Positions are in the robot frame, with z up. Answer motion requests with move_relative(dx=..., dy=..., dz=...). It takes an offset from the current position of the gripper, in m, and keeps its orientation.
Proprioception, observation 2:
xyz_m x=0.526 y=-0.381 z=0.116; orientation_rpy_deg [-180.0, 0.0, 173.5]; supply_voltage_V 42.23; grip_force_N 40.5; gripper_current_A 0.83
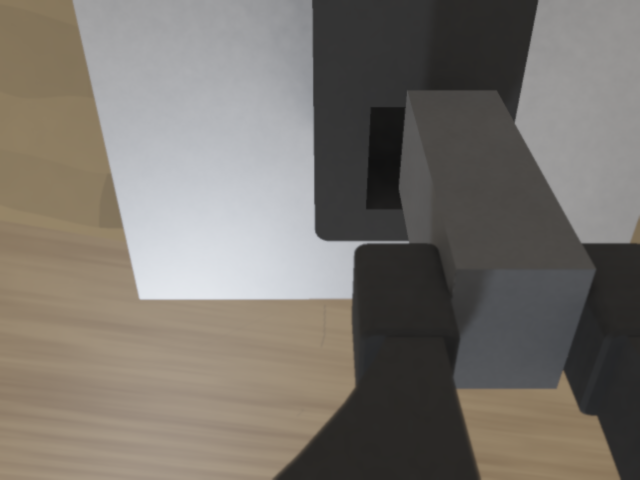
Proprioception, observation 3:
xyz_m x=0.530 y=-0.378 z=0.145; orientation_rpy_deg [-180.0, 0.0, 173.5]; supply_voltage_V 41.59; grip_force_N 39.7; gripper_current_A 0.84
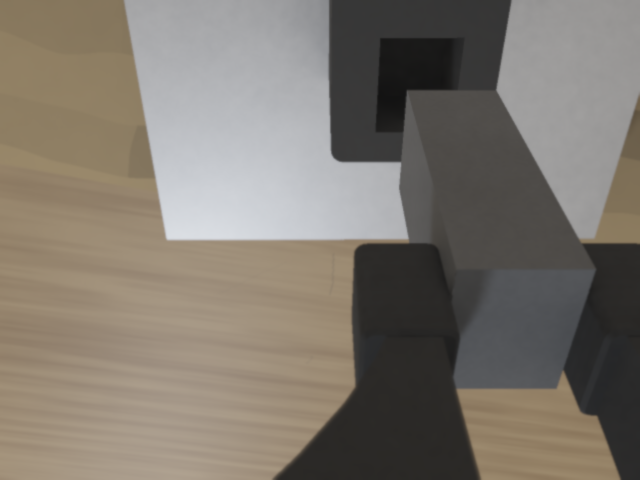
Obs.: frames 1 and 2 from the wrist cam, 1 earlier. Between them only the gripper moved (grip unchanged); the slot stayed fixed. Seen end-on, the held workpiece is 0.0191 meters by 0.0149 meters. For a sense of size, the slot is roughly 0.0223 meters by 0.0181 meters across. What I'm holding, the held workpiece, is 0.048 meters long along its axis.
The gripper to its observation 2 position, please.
move_relative(dx=-0.004, dy=-0.003, dz=-0.029)
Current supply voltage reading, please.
41.59 V
